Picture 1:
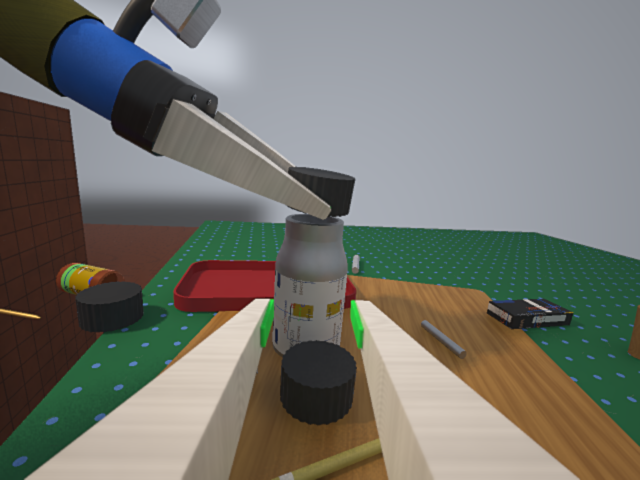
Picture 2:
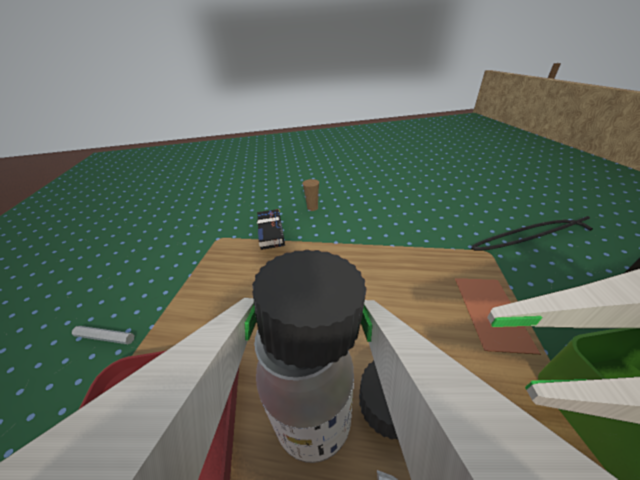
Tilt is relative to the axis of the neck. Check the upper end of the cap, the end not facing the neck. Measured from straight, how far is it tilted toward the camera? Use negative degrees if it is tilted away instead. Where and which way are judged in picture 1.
5°

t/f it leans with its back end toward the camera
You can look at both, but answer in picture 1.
true

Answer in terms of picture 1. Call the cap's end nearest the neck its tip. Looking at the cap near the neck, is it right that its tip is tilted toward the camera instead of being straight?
No

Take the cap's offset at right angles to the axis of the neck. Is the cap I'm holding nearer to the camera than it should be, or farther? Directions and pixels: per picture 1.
It's nearer than it should be.

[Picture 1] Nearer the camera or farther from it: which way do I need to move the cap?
Farther from it.

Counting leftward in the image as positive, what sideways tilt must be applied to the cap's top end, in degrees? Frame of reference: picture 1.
5°

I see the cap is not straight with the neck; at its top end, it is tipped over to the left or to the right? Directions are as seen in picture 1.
It is tipped to the right.

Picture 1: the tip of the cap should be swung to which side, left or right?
right
